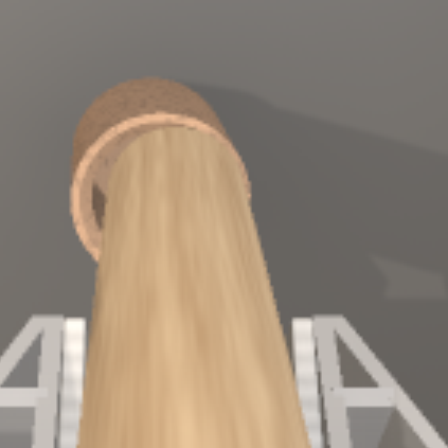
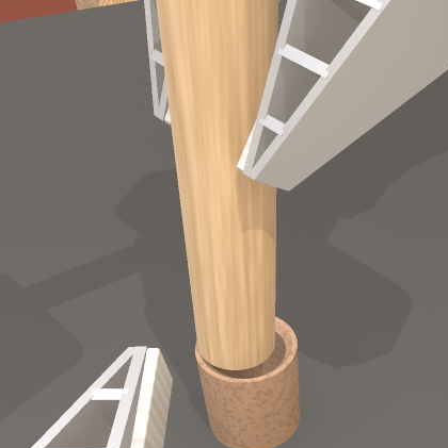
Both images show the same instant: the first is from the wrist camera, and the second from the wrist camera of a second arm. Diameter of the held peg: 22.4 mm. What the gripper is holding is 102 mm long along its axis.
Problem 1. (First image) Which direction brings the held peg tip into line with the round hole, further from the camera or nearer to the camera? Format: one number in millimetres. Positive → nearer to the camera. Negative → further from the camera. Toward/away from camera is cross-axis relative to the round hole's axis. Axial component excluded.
-1
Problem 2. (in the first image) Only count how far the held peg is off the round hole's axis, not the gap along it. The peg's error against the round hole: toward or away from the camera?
Toward
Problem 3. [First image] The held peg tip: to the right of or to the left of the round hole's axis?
right
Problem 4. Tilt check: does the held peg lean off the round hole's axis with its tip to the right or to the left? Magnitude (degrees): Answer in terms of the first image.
4° right
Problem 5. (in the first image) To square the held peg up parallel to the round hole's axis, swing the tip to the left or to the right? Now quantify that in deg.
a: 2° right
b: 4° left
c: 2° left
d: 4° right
b
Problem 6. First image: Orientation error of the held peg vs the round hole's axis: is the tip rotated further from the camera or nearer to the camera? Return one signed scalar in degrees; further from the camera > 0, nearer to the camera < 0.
-1
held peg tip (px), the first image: [175, 192]
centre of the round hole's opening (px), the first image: [161, 201]
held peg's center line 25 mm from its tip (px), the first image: [179, 246]
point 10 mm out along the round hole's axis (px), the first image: [165, 219]
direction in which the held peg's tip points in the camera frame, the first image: [0.00, -0.46, 0.89]
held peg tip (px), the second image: [236, 341]
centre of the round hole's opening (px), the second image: [246, 345]
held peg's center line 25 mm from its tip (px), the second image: [232, 274]
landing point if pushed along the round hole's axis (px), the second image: [236, 344]
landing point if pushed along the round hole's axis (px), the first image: [175, 191]
